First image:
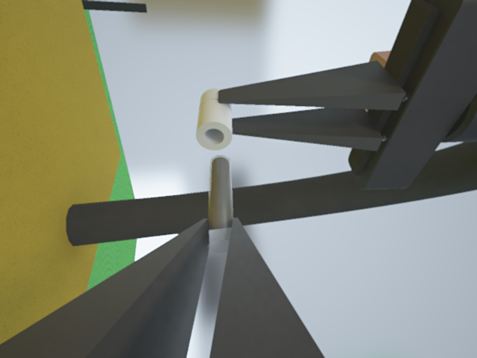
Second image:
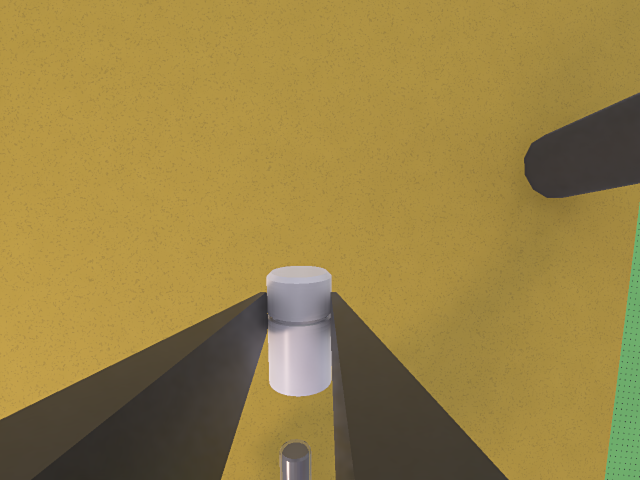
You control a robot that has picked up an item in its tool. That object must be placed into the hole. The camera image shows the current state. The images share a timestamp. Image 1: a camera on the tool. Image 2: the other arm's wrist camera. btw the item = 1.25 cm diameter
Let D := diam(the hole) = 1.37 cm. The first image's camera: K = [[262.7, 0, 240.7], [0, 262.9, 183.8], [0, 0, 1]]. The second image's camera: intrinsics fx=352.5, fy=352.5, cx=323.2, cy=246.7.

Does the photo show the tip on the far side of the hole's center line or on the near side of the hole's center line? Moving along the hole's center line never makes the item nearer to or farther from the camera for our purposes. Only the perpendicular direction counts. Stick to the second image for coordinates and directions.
near side

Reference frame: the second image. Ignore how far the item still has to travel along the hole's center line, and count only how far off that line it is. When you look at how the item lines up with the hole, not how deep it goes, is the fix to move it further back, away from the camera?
Yes

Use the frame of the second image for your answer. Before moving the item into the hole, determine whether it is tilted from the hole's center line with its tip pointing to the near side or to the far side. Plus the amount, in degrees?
1° to the far side
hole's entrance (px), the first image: (214, 136)
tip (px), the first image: (220, 161)
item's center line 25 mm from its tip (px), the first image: (220, 193)
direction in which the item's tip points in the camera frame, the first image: [-0.05, -0.75, 0.66]
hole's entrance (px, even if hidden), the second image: (300, 378)
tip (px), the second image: (295, 448)
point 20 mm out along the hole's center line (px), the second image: (301, 425)
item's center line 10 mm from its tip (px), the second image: (295, 471)
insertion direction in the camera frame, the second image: [0.00, -0.99, -0.15]
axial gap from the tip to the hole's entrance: 26.6 mm
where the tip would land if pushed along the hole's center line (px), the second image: (294, 385)
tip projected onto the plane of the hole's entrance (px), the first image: (221, 134)
